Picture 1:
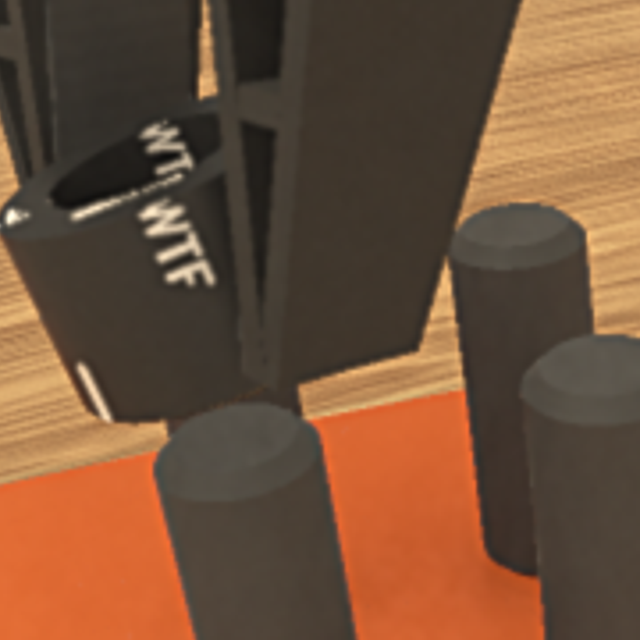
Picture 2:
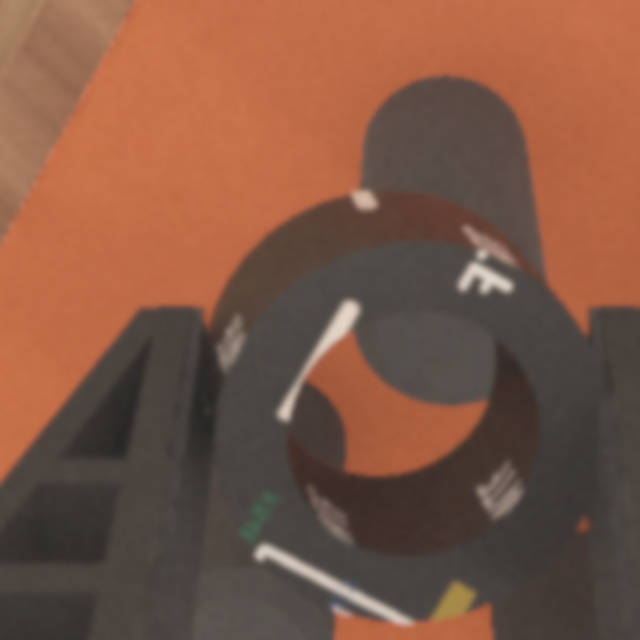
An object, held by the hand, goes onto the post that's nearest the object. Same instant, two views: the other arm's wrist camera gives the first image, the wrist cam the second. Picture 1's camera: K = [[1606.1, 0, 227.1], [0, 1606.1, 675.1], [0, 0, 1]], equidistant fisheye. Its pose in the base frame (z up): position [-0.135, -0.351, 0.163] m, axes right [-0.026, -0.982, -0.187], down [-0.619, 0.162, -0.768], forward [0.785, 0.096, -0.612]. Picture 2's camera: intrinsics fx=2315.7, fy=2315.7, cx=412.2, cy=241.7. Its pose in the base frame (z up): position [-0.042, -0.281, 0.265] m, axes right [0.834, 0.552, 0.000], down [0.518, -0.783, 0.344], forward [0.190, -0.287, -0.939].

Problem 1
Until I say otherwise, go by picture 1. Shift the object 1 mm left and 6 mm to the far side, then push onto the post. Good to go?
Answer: Not yet. Tilt the object's rear end 10 degrees right and 3 degrees to the near side, pivoting on its leading end. Then make that move, and guide it straight on.
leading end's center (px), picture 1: (222, 338)
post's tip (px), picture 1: (232, 436)
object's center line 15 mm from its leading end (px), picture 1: (158, 192)
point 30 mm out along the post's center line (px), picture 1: (169, 150)
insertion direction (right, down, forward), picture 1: [0.19, 0.77, 0.61]
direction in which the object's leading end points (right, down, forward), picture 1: [0.37, 0.75, 0.55]
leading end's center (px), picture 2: (381, 365)
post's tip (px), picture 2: (451, 323)
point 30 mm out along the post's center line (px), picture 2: (458, 482)
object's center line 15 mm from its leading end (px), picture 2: (407, 421)
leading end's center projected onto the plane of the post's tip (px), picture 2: (383, 301)
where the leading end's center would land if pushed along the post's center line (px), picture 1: (249, 464)
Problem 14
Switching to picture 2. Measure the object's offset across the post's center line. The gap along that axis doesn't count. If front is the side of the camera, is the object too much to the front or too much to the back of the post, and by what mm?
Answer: Too much to the front, 2 mm.
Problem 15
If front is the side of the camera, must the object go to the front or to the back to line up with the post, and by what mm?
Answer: To the back, 2 mm.
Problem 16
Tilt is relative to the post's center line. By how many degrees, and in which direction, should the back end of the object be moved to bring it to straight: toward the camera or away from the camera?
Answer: 8°, away from the camera
